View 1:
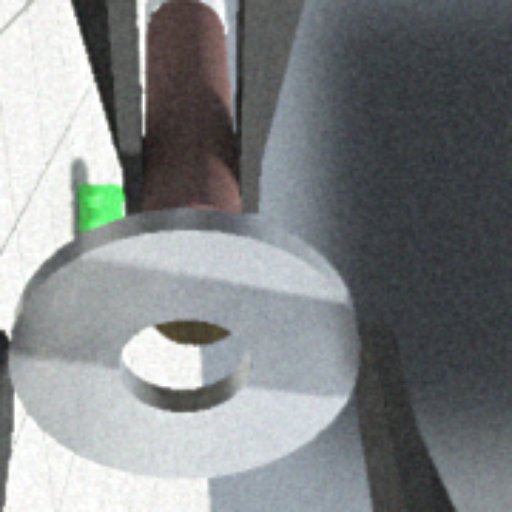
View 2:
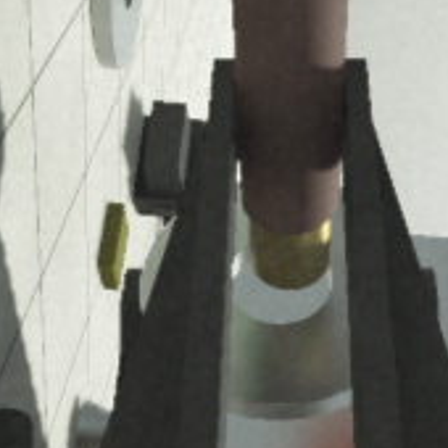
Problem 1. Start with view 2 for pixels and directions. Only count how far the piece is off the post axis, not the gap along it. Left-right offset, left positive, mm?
1.7 mm
